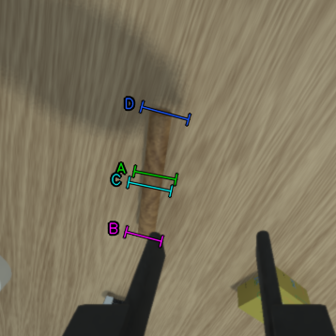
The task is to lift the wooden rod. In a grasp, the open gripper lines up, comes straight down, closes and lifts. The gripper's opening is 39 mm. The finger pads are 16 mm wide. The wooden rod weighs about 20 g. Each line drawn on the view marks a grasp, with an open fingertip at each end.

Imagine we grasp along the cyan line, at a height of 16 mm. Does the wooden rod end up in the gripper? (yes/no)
no
